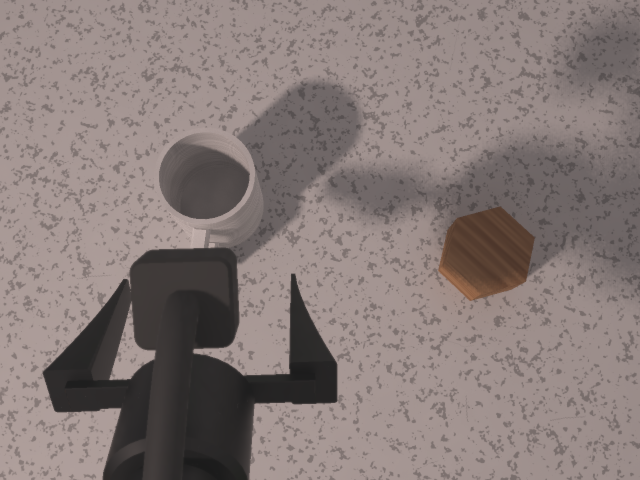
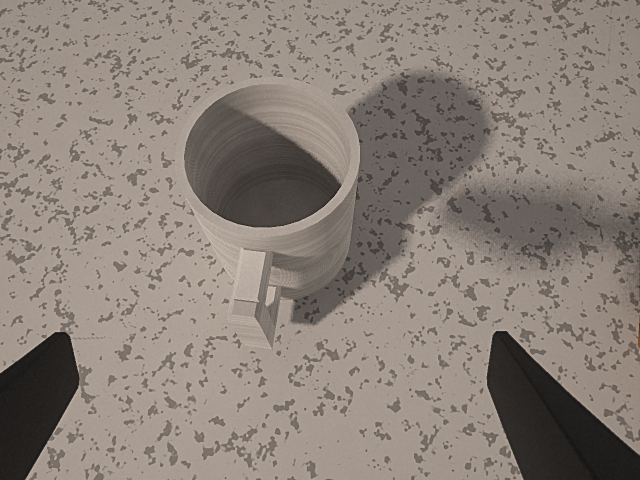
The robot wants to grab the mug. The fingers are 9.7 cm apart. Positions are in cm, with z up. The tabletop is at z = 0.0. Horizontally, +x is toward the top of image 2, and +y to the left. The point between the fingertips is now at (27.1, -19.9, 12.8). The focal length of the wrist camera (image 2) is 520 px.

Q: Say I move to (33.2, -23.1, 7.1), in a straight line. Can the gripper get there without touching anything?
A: No

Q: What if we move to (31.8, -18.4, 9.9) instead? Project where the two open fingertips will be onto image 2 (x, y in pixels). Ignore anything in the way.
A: (94, 225) and (397, 224)

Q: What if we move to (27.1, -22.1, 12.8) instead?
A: (168, 357) and (583, 356)

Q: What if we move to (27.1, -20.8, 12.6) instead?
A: (117, 359) and (524, 358)

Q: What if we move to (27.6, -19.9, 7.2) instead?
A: (151, 371) and (439, 370)

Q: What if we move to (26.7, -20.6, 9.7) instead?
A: (146, 389) and (483, 389)

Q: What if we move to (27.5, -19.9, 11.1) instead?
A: (106, 353) and (468, 352)

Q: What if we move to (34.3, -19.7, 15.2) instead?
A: (74, 43) and (474, 40)
